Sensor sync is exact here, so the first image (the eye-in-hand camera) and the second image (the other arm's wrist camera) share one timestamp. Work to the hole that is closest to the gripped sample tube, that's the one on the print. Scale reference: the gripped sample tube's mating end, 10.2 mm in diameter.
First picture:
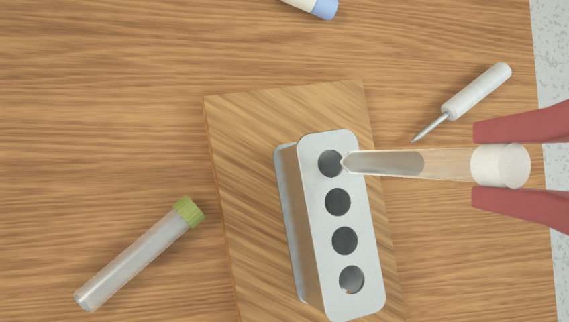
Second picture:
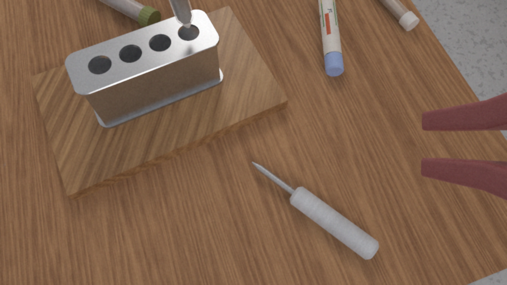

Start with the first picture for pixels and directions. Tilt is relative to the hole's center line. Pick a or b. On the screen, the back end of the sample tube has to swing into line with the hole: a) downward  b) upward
b
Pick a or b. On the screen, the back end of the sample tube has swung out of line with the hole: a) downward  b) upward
a
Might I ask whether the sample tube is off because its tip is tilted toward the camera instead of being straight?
Yes
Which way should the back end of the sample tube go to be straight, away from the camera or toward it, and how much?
Toward the camera, 5 degrees.
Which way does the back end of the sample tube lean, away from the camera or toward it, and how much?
Away from the camera, 5 degrees.
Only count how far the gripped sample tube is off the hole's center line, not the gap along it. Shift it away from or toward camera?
Toward
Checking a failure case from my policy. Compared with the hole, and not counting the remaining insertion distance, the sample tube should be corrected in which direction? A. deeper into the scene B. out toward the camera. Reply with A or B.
B
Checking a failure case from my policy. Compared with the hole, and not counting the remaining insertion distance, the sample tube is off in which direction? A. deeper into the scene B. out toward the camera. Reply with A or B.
A
